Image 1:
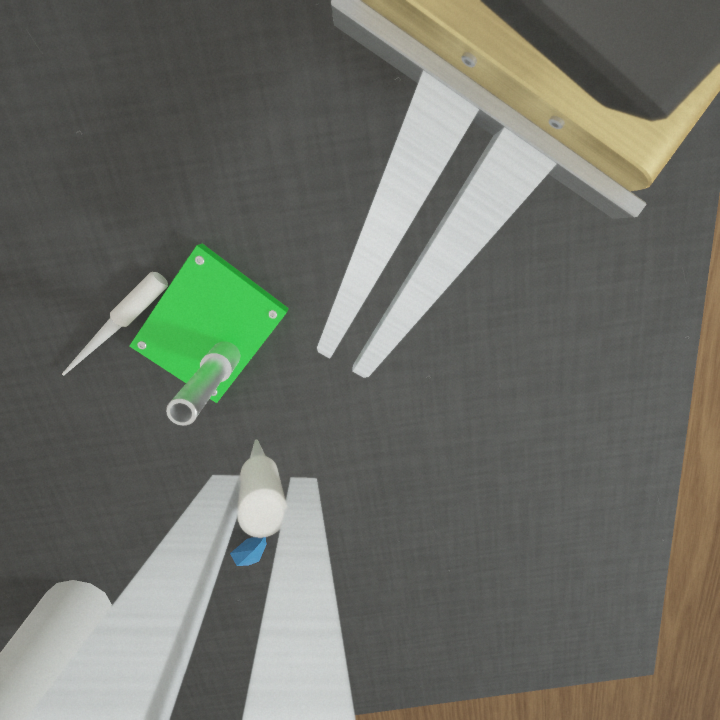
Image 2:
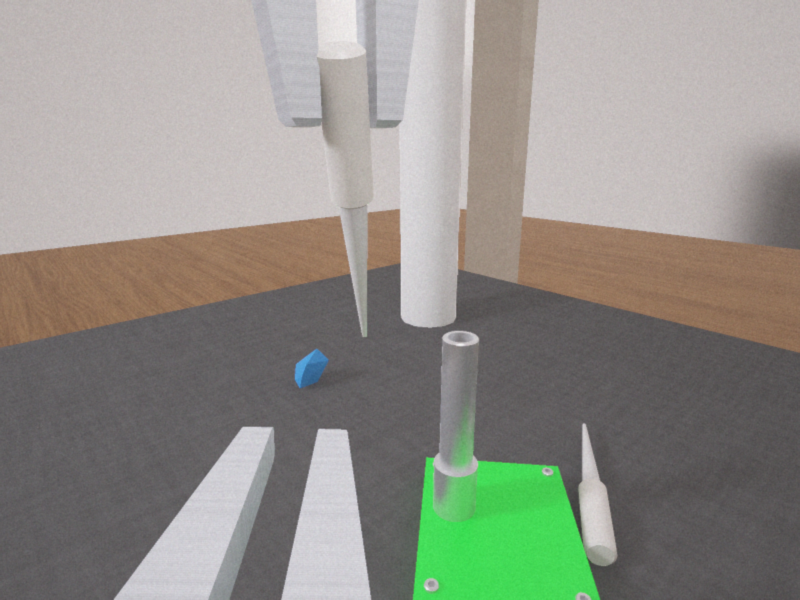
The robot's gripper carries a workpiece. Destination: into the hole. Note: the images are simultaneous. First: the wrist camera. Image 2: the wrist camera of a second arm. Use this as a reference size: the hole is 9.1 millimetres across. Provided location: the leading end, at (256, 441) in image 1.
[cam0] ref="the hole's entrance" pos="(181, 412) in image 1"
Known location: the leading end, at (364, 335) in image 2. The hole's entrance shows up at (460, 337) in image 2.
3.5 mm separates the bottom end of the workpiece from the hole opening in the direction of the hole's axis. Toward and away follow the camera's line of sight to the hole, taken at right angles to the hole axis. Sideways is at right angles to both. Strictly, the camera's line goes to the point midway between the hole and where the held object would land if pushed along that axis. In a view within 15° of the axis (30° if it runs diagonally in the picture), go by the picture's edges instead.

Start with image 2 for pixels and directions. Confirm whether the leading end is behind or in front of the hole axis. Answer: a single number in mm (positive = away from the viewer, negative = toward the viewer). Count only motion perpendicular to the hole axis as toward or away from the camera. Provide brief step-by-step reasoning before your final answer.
Image 2: leading end at (364, 335), hole at (460, 337)
Image 1: leading end at (256, 441), hole at (181, 412)
Let g be the gap along the axis, d the offset away from image 2's camera, and s the offset to the right in image 2
s ≈ -32.5 mm
In image 2 it looks -0.9 mm out along the axis: 0.92 g + 0.38 d + 0.04 s = -0.9
In image 1 it looks -6.8 mm out along the axis: 0.56 g + 0.83 d + 0.08 s = -6.8
Solving: g = 3.5 mm, d = -7.4 mm
Answer: -7.4
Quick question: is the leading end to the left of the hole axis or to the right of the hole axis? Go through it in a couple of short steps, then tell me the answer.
Leading end at (364, 335), hole at (460, 337)
Gap along the axis ≈ 3.5 mm
Pushed straight in, it lands at (365, 345)
Its miss has a component of 95.7 px to the left
Scale that way ≈ 2.94 px/mm
Offset = 95.7 / 2.94 = 32.6 mm
Answer: left
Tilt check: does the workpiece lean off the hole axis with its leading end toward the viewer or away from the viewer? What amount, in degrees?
23° away
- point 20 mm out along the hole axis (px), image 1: (161, 437)
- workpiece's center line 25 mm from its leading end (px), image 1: (257, 454)
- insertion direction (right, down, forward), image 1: [-0.03, -0.35, 0.94]
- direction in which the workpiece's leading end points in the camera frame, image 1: [-0.25, -0.01, 0.97]
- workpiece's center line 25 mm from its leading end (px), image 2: (359, 276)
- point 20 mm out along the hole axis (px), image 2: (462, 281)
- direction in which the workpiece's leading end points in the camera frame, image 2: [0.01, 0.75, 0.66]
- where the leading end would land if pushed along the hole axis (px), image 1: (257, 437)
